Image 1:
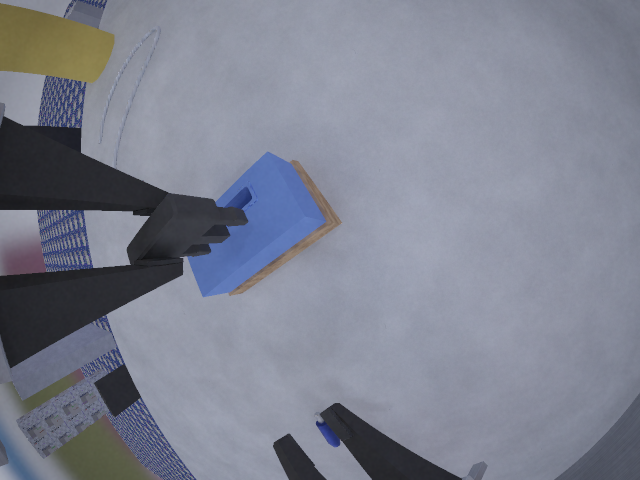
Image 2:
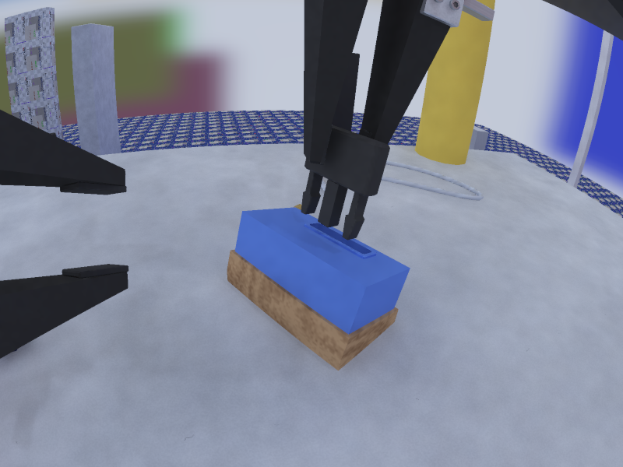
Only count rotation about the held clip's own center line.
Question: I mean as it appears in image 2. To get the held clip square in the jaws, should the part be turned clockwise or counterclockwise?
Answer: Clockwise
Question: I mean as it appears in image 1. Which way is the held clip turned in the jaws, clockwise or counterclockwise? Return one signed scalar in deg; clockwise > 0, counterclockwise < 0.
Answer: -29
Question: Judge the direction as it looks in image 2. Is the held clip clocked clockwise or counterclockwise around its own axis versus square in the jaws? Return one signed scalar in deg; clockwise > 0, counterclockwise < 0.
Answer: -29
